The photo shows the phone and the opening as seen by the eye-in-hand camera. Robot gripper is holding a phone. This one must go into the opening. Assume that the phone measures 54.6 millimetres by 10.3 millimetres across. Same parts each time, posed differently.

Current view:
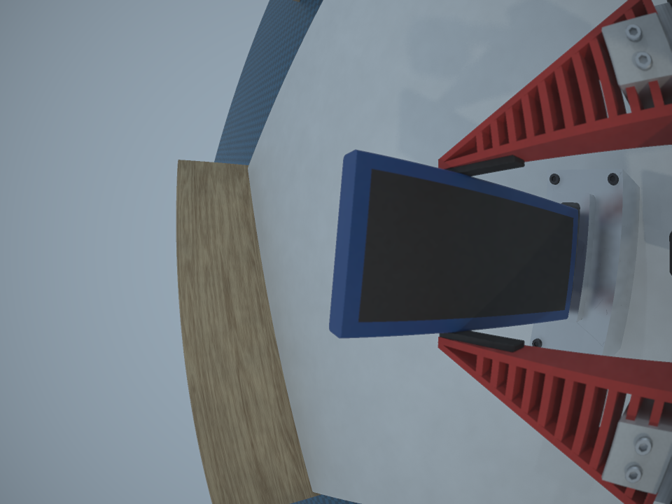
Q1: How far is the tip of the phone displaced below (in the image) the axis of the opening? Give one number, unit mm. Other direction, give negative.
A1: 4
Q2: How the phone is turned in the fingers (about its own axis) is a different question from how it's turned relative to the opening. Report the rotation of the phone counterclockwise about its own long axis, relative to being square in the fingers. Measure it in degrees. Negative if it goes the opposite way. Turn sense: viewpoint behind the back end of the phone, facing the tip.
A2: -4
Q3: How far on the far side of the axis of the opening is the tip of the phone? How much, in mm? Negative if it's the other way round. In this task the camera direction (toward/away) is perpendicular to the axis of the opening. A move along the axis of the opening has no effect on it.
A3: -3
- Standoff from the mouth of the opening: 9 mm

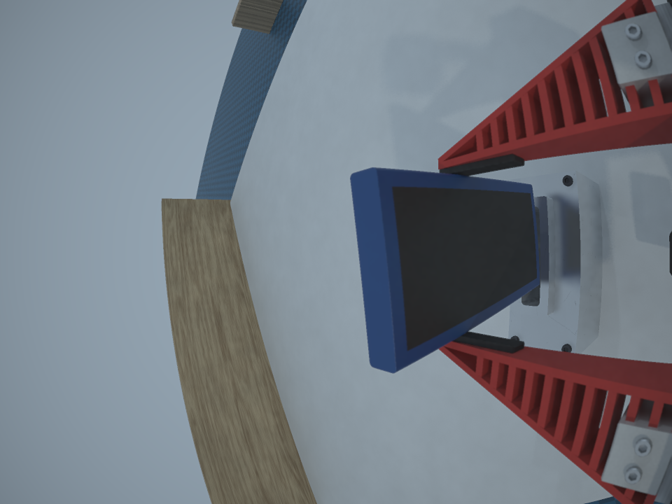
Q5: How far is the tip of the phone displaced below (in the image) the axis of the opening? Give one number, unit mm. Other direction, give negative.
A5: -12
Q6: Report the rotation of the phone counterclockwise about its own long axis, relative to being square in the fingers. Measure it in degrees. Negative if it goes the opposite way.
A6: 1
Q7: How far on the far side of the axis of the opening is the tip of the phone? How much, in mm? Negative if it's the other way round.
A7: -4
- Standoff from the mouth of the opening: 11 mm

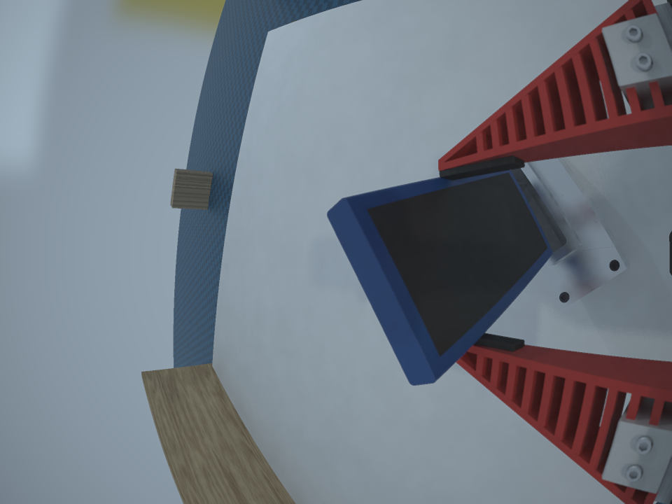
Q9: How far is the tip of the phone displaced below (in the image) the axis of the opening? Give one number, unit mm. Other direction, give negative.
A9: 5
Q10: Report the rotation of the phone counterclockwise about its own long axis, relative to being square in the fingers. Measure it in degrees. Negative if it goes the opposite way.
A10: 22
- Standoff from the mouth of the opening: 20 mm

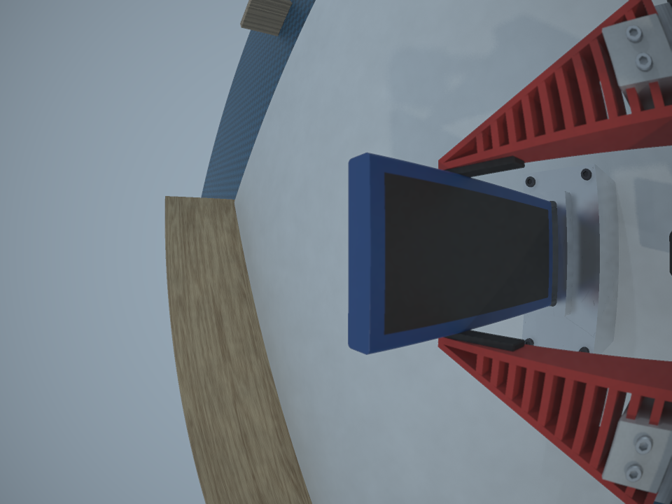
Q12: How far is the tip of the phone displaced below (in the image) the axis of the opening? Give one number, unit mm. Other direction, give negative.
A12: 0
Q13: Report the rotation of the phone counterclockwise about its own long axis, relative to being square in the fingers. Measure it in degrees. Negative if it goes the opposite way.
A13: 0
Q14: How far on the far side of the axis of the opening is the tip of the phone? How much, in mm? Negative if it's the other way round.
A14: 0
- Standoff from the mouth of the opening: 6 mm
